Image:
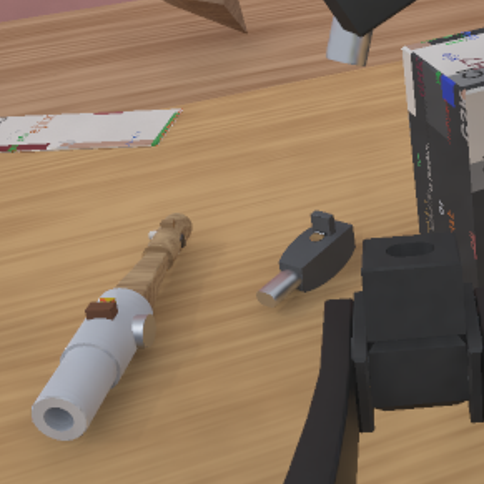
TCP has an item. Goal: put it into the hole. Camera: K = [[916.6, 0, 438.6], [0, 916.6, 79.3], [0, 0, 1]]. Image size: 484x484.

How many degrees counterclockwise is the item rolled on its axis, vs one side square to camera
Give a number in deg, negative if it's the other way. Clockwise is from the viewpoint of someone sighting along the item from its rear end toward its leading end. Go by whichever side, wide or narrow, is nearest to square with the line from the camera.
-33
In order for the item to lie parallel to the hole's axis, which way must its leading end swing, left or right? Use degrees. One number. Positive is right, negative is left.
16
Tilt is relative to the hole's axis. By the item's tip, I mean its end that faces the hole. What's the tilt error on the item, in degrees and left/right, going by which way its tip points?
16° left
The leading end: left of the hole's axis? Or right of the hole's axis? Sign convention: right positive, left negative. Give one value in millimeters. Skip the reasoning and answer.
-8
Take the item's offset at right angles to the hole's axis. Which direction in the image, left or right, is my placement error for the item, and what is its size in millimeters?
Left, 8 mm
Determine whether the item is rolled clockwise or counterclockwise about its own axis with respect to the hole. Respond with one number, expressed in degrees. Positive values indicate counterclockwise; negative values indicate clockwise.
-32
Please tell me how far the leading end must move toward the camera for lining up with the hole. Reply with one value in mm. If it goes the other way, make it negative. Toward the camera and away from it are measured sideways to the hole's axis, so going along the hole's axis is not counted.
5
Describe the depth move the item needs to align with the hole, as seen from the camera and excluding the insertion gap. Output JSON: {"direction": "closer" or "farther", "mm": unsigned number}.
{"direction": "closer", "mm": 5}
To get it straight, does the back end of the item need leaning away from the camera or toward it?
Toward the camera
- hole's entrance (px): (410, 249)
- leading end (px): (345, 62)
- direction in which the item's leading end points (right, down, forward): [-0.20, 0.98, 0.07]
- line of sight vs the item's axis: 86°
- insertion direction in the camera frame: [0.06, 0.98, 0.21]
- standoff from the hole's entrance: 29 mm
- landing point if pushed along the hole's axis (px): (360, 241)
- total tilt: 17°
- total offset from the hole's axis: 9 mm
